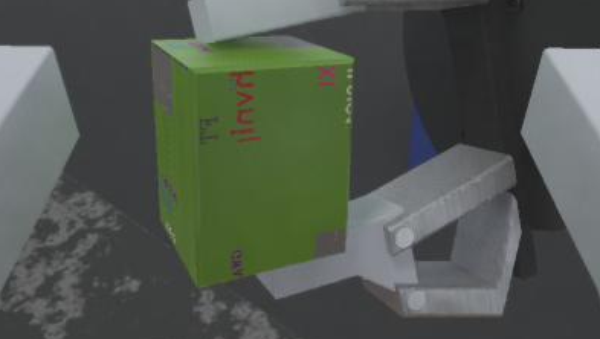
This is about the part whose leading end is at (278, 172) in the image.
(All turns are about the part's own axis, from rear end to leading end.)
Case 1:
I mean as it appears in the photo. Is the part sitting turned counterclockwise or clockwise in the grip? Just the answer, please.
clockwise
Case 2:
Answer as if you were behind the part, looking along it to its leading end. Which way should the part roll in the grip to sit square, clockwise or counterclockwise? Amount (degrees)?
clockwise, 10 degrees
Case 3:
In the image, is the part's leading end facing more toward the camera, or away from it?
toward
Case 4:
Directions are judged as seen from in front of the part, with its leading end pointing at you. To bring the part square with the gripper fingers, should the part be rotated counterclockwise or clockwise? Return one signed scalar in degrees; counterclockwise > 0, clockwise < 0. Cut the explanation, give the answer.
10
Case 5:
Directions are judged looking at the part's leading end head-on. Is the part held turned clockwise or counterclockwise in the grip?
clockwise
